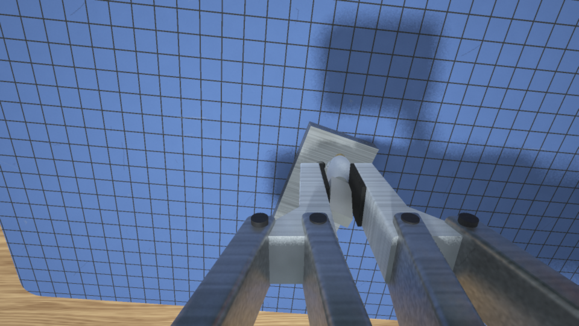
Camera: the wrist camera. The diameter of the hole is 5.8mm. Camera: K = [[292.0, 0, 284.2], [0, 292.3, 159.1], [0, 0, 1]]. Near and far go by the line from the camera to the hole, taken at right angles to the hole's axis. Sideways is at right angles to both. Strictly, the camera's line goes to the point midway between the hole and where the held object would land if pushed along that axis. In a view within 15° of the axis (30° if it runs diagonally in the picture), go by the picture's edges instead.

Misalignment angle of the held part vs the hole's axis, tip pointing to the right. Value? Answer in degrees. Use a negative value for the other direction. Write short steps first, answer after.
Tip at (339, 158)
50 mm back along its center line: (338, 216)
If it were straight, that would be at (366, 216)
The difference has a component of 26.1 px to the left
At about 3.04 px/mm, that's 26.1 / 3.04 = 8.6 mm
Its tail end leans asin(8.6 / 50) = 10° that way, so its tip points to the right
Answer: 10
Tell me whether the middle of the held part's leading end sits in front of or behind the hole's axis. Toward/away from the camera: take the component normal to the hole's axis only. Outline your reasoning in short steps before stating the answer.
Tip at (339, 158), hole at (320, 165)
Gap along the axis ≈ 16.8 mm
Pushed straight in, it lands at (334, 146)
Its miss has a component of 13.9 px toward the viewer
Scale that way ≈ 1.66 px/mm
Offset = 13.9 / 1.66 = 8.4 mm
Answer: In front
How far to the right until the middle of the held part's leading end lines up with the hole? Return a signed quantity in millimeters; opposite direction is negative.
-10.9
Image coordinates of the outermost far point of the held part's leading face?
(341, 162)
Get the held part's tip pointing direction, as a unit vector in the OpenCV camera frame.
[0.18, -0.40, 0.90]
